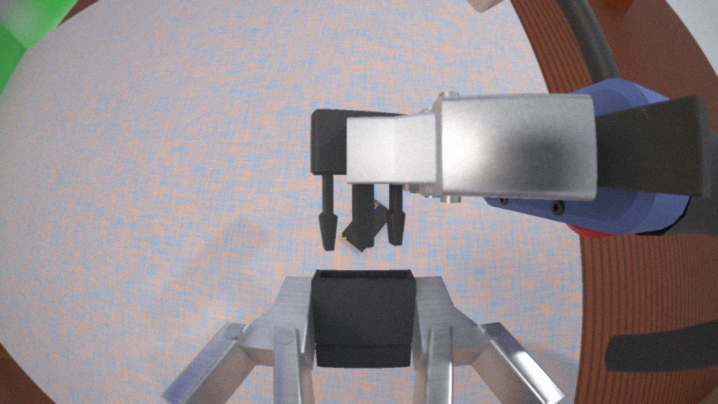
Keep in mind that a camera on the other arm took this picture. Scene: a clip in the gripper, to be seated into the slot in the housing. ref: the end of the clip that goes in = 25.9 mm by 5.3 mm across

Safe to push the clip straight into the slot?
No. Turn the clip 17° clockwise, as seen from its tail end. Then guide it straight in.

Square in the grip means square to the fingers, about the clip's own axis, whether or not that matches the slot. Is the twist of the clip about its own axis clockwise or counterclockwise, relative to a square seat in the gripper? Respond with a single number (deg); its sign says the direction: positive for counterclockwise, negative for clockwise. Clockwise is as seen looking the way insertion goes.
+15
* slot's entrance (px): (363, 274)
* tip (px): (363, 246)
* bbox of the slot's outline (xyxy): [318, 271, 408, 277]
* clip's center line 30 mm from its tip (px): (362, 144)
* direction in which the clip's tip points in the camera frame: [0.00, 1.00, 0.07]
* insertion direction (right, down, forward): [0.00, 1.00, 0.07]
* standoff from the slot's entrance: 9 mm
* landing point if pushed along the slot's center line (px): (363, 274)
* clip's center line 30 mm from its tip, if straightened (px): (363, 144)
